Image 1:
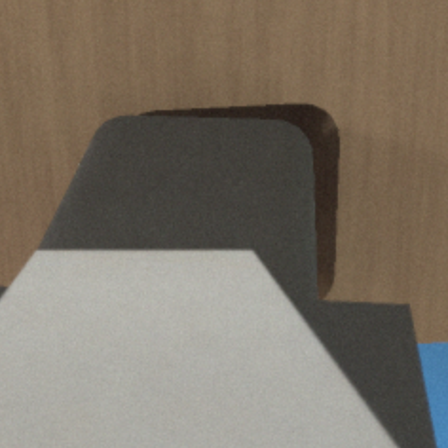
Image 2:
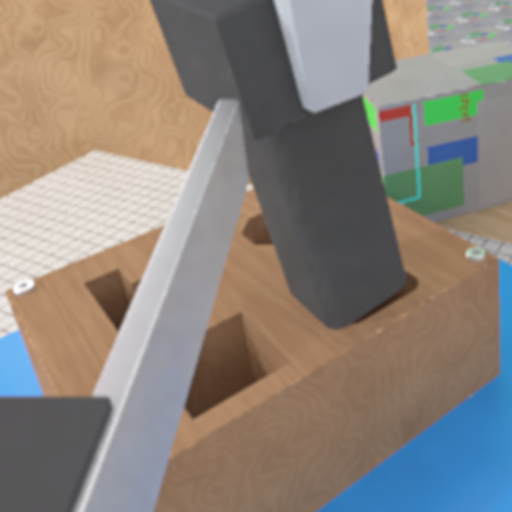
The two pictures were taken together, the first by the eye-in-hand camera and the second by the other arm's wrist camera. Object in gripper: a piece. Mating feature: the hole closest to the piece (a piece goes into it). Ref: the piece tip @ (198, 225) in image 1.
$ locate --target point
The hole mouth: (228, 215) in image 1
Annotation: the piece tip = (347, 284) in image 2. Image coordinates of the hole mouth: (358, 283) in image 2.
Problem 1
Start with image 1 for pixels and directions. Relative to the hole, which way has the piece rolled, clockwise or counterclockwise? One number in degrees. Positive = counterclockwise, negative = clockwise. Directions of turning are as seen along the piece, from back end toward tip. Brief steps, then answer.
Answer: Across its tip, its midline runs from (91, 220) to (308, 229)
Matched to the hole, that would run from (91, 225) to (308, 224)
So it's rolled about 2° clockwise
So: -2
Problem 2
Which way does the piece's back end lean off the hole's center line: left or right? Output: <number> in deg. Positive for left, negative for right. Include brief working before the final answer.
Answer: Tip at (198, 225)
10 mm back along its center line: (193, 251)
If it were straight, that would be at (204, 251)
The difference has a component of 10.6 px left
At about 7.49 px/mm, that's 10.6 / 7.49 = 1.4 mm
Its back end leans asin(1.4 / 10) = 8° that way, so its tip points right
So: 8
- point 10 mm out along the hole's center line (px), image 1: (235, 241)
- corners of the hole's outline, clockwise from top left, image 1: (112, 112), (341, 100), (333, 309), (123, 321)
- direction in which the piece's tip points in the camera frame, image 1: [0.11, -0.48, 0.87]
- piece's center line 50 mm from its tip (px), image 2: (308, 153)
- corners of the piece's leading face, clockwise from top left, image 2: (283, 287), (358, 240), (413, 280), (334, 335)
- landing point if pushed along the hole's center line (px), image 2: (348, 290)
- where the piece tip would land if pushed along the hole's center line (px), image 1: (197, 218)
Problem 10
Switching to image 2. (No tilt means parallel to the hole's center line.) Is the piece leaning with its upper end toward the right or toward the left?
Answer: Its upper end is leaning toward the left.
